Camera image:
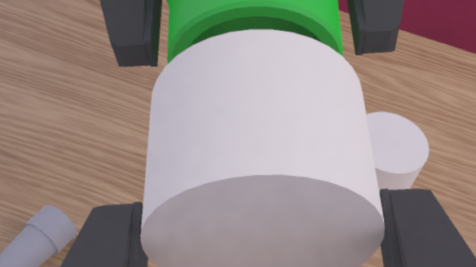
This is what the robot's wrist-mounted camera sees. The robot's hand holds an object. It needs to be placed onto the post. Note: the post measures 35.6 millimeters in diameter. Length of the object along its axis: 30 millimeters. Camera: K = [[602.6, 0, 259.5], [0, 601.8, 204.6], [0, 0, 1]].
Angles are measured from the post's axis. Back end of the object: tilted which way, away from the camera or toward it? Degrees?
Toward the camera, 7°

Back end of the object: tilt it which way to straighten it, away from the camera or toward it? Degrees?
Away from the camera, 7°

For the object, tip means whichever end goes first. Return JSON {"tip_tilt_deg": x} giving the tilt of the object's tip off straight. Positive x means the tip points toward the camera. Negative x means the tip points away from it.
{"tip_tilt_deg": -7}
